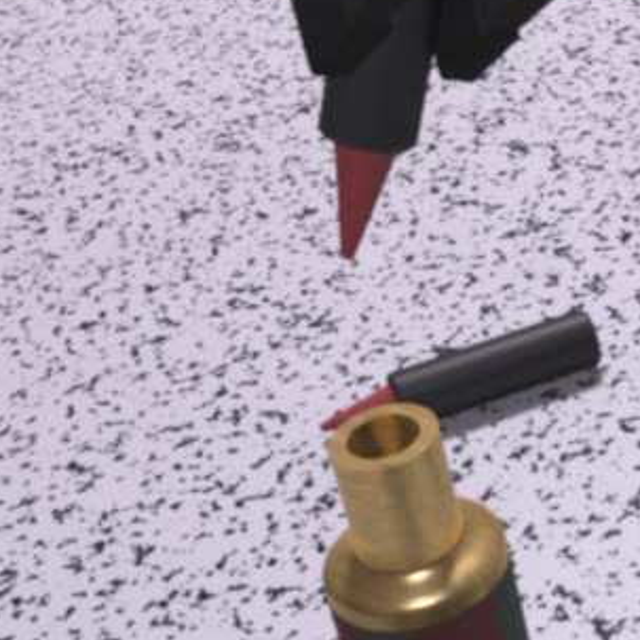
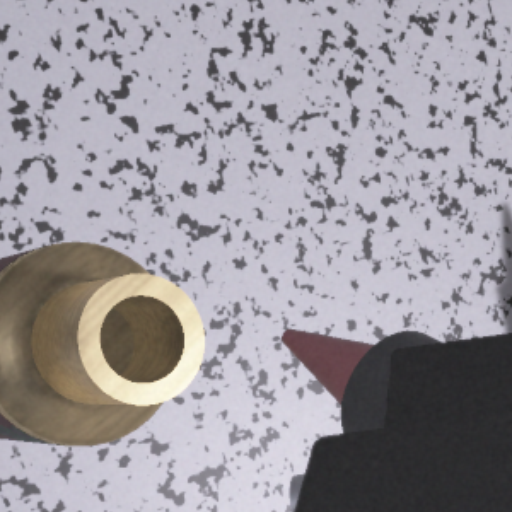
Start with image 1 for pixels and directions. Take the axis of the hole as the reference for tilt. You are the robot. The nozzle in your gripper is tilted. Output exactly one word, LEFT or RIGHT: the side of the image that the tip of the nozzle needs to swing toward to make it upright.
RIGHT
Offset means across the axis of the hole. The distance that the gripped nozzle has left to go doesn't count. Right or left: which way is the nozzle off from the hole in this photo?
It's off to the right.
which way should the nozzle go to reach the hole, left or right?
left
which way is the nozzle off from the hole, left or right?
right
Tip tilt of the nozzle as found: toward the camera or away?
As found, the tip is tilted 8° toward the camera.
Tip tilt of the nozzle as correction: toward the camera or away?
As correction, the tip should be tilted 8° away from the camera.
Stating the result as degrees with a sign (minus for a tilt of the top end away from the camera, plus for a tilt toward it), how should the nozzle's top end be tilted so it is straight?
+8°
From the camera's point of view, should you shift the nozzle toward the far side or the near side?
The near side
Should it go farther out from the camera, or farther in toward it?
Farther in toward the camera, 7 mm.
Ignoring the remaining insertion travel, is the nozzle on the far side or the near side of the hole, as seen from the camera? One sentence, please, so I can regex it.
It is on the far side.
